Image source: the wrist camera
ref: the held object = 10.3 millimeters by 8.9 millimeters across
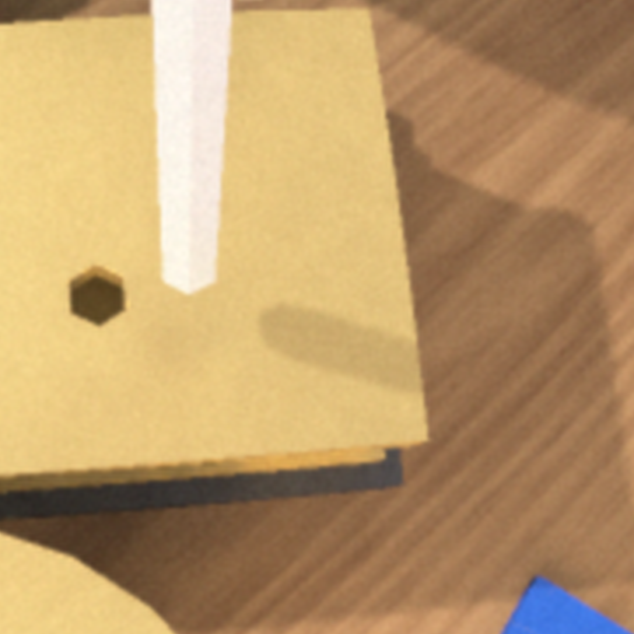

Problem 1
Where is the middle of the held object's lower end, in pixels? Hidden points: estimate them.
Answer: (189, 268)

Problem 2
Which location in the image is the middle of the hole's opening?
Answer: (97, 295)

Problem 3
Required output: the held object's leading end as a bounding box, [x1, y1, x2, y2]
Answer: [163, 243, 214, 293]

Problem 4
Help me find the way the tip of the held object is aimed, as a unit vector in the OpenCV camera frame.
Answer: [0.00, 0.33, 0.94]

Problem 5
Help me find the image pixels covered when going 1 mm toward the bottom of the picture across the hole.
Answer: 5.2

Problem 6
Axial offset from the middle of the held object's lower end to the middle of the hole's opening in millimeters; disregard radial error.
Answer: Hard to tell from nearly end-on: roughly 10 to 32 mm. A look from the side would help.

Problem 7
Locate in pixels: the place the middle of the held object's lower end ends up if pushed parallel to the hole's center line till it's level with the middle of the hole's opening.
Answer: (183, 289)

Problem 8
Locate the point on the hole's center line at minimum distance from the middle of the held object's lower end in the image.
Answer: (96, 274)

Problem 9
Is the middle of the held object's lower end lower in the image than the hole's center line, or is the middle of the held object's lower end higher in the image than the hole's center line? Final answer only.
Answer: Higher

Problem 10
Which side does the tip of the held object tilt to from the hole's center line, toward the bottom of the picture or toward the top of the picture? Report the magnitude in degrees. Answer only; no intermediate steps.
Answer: 10 deg down

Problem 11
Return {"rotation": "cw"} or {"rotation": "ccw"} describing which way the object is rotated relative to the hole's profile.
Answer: {"rotation": "cw"}

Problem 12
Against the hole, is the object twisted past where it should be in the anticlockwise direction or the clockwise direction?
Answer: clockwise

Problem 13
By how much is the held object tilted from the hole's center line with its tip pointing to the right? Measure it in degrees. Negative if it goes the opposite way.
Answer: 4

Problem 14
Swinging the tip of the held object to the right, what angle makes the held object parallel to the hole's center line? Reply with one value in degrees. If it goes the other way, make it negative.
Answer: -4

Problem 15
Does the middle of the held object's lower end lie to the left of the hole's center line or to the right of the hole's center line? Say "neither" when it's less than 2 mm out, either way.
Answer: Right

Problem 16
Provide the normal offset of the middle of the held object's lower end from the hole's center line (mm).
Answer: 16.0
